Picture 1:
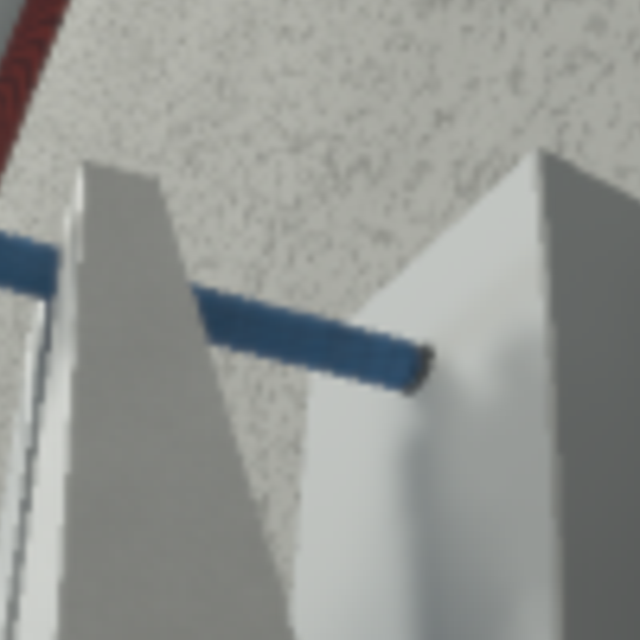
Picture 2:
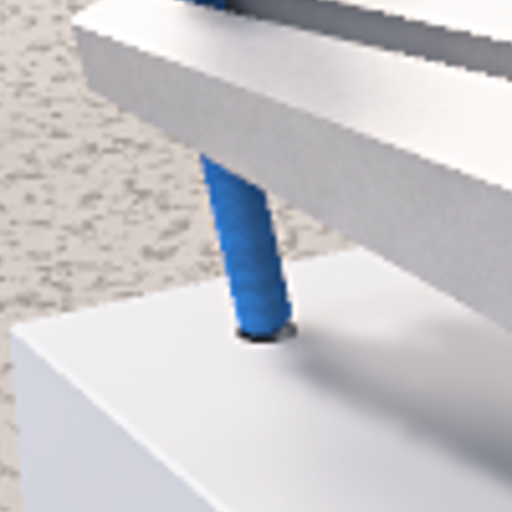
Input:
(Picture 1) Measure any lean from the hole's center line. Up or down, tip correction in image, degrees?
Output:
Down 10°
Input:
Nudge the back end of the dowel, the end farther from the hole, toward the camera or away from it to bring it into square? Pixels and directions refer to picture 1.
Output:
Toward the camera
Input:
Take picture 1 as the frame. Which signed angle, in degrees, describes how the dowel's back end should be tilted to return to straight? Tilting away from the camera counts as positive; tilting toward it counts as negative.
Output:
-6°
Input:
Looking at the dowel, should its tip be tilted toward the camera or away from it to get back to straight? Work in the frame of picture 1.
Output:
away
